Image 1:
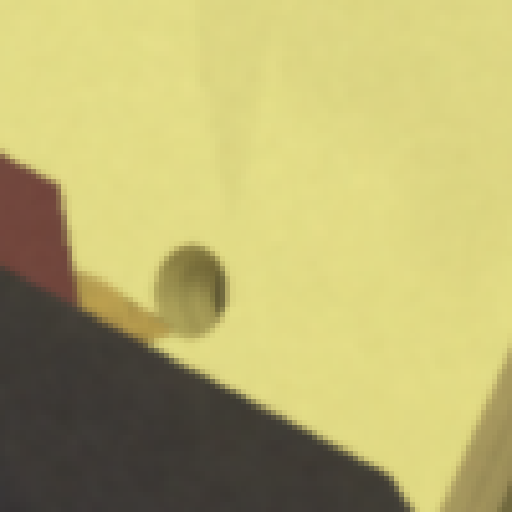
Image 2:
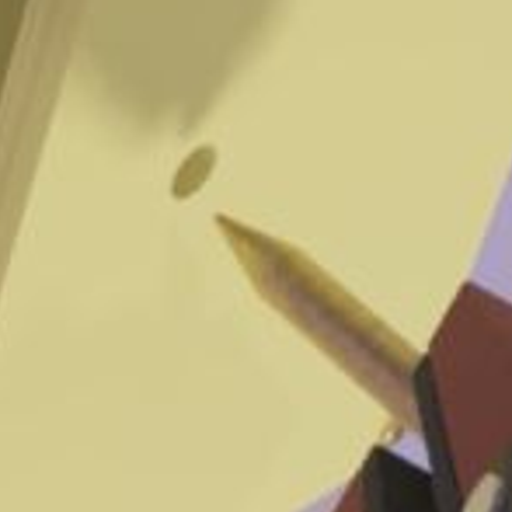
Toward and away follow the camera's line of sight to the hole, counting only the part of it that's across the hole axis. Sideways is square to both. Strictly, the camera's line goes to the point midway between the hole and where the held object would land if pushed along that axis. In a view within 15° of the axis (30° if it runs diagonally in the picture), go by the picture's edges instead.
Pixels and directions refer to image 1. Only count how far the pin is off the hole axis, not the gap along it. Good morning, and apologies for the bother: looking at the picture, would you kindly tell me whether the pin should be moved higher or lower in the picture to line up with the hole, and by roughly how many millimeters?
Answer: Higher, by 2.5 mm

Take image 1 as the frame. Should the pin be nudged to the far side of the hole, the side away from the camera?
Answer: Yes

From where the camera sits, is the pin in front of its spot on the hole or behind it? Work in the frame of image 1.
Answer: in front
